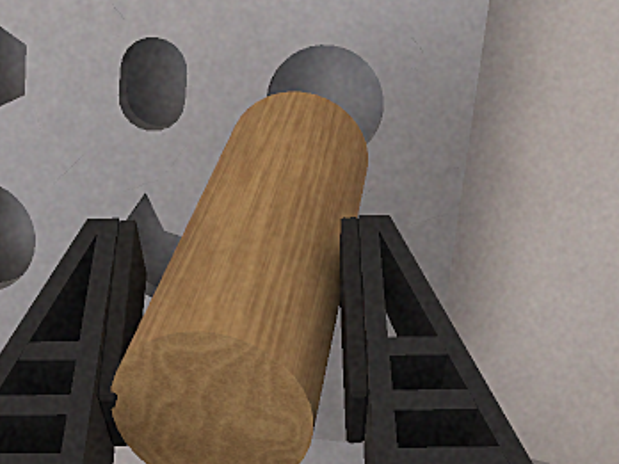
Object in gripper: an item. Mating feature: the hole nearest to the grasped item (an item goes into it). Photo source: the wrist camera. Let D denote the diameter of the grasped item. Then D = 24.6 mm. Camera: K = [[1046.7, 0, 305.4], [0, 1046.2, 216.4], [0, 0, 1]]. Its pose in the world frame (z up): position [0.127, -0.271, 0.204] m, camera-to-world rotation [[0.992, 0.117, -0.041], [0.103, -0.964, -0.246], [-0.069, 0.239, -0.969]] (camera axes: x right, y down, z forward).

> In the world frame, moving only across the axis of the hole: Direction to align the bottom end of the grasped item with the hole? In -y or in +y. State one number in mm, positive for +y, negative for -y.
3.9
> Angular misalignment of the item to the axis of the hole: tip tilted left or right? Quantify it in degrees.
Right, 4.5°
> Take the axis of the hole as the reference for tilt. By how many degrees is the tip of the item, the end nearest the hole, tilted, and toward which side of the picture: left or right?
4.5° to the right
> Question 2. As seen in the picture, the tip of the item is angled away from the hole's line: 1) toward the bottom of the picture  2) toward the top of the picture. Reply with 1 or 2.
2
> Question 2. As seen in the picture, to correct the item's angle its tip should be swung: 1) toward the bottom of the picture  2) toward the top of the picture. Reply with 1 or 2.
1
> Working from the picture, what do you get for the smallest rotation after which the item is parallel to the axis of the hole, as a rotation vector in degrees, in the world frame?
[-16, 3, 0]
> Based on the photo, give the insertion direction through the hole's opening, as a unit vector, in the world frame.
[0.00, 0.00, -1.00]
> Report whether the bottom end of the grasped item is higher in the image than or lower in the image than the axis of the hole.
Lower
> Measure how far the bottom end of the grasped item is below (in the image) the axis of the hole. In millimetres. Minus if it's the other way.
3.6
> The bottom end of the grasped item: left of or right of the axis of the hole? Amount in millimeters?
Left, 2.5 mm
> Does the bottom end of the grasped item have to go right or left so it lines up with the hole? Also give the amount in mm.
Right, 2.5 mm
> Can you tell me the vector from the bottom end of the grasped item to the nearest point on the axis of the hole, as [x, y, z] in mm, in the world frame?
[2.1, 3.9, 0.0]
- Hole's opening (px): (324,104)
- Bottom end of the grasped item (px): (298,156)
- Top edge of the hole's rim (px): (324,44)
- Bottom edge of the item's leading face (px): (301,217)
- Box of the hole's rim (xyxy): [266, 44, 383, 161]
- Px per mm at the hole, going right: 4.7
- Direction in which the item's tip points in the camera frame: [0.14, -0.49, 0.86]
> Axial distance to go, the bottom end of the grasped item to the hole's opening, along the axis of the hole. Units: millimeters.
Unclear when looking along the axis: about 29 to 52 mm. A side view would help.
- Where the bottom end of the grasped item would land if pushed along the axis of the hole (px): (313,121)
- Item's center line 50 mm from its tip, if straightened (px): (269,227)
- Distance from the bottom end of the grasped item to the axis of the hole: 4.4 mm
